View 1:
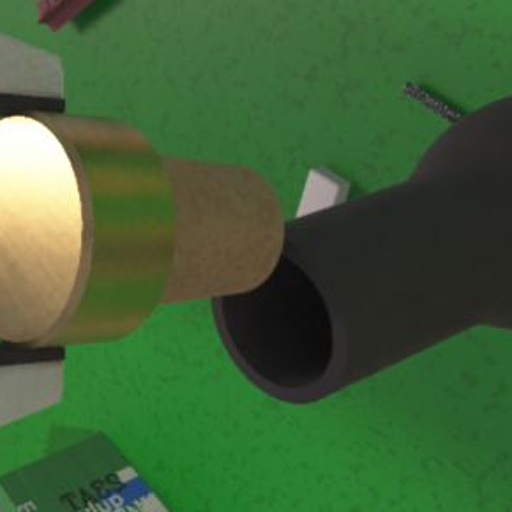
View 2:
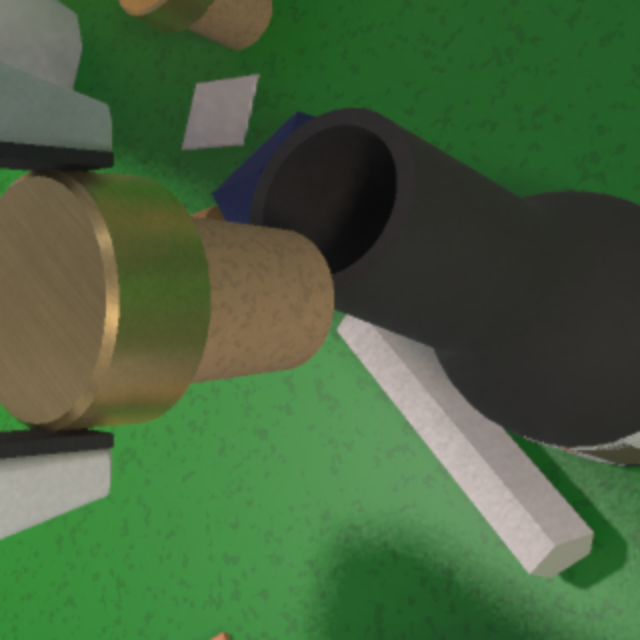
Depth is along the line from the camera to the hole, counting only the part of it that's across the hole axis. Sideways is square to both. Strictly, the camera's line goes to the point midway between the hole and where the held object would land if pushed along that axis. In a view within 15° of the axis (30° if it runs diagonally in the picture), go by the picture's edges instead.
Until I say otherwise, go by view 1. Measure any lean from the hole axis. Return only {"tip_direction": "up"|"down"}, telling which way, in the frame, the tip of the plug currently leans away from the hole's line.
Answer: {"tip_direction": "down"}
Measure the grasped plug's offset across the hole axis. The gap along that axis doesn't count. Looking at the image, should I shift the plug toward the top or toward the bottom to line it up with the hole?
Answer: Shift it toward the bottom of the image.
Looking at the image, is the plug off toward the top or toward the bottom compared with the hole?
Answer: It's off toward the top of the image.
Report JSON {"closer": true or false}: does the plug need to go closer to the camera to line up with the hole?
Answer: {"closer": false}
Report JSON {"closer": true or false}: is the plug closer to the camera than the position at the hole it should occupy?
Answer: {"closer": true}
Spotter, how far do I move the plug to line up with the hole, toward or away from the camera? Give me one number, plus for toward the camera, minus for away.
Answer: -5.6 mm
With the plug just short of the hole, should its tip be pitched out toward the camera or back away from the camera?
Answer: Out toward the camera
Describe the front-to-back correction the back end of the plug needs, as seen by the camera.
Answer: Leaning away from the camera
